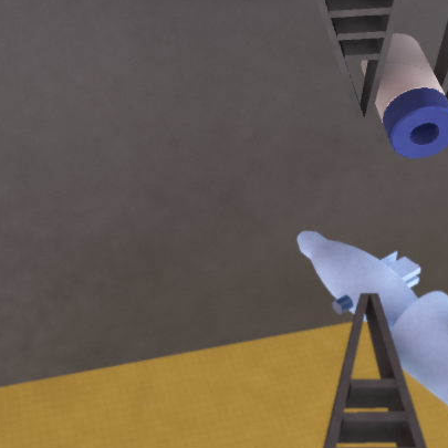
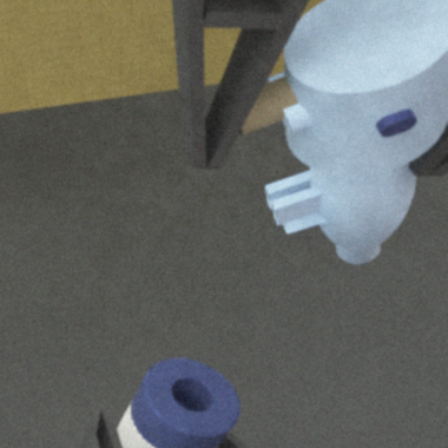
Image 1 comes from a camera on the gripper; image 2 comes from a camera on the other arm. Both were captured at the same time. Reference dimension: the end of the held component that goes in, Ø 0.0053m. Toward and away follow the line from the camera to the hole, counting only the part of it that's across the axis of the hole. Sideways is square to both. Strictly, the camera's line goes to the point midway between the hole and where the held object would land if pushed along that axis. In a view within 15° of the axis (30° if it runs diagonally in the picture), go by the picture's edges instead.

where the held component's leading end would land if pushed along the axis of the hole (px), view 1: (294, 197)
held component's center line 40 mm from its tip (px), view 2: (364, 66)

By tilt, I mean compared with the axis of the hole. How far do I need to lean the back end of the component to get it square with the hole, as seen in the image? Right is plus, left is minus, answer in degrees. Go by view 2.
15.8°
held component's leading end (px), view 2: (357, 255)
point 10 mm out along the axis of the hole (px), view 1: (439, 166)
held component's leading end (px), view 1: (302, 236)
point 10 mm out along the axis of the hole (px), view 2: (218, 353)

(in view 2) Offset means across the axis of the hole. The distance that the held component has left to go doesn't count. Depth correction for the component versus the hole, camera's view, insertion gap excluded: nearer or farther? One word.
nearer

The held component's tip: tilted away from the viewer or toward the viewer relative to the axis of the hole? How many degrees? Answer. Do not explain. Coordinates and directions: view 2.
away, 28.4 degrees

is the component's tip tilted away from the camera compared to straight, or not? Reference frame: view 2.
yes
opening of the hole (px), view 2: (192, 394)
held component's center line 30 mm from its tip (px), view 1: (412, 322)
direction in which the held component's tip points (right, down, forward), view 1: [-0.50, -0.46, 0.74]
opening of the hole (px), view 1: (424, 134)
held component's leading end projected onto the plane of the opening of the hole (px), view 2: (318, 307)

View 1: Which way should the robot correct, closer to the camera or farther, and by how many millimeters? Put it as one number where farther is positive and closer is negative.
-7.2 mm

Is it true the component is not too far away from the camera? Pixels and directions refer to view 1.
No

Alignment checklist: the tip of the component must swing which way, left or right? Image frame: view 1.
right

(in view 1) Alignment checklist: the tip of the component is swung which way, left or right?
left

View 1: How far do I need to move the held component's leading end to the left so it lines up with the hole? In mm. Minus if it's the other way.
-29.5

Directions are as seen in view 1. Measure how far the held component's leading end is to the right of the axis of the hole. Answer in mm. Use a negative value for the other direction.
-29.5
